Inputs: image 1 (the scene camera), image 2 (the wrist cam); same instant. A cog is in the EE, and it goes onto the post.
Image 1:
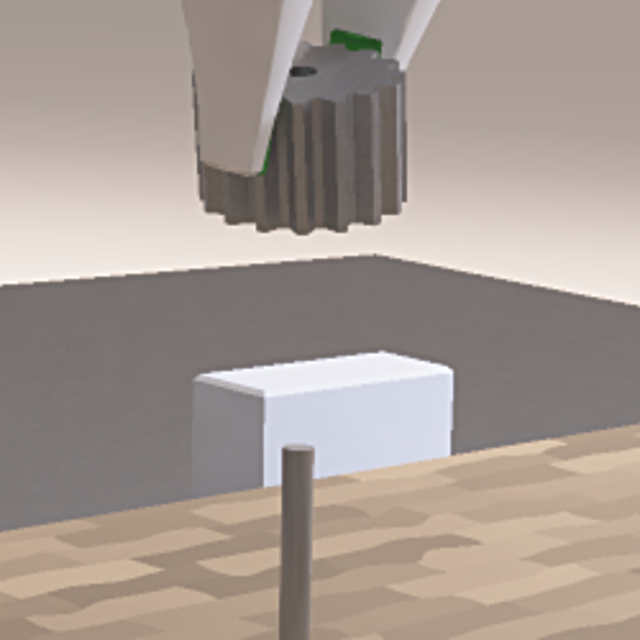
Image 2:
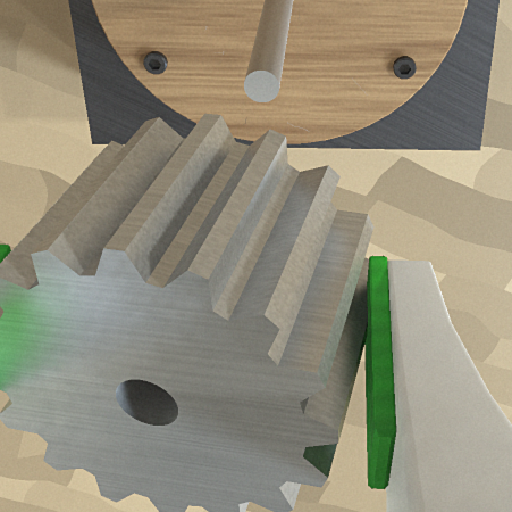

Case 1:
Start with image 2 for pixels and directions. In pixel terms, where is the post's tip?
[261, 86]
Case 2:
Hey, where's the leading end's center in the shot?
[228, 250]
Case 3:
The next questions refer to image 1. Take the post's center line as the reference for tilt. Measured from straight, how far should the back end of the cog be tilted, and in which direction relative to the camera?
12.3°, away from the camera
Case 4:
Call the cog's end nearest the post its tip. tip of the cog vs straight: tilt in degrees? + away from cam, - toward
+12.3°
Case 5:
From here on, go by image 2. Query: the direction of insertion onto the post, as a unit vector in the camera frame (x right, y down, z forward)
[-0.01, -0.51, 0.86]
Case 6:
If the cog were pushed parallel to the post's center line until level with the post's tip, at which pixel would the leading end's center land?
[261, 86]
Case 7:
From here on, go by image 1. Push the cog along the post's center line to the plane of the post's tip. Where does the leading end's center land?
[298, 447]
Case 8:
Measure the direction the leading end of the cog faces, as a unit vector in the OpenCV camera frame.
[-0.03, 0.83, 0.55]
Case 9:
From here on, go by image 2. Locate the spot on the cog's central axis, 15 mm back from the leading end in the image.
[180, 341]
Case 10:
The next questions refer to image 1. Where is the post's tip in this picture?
[298, 447]
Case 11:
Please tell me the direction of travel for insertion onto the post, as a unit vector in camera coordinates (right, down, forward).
[-0.07, 0.93, 0.36]
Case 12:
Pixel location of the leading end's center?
[303, 199]
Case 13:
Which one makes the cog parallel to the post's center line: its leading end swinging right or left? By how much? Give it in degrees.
Left, 3.1°
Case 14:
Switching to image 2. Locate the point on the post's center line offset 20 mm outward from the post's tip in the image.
[249, 145]
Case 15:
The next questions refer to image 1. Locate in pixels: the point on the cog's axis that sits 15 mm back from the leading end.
[300, 117]
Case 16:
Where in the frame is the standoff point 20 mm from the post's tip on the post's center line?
[300, 340]
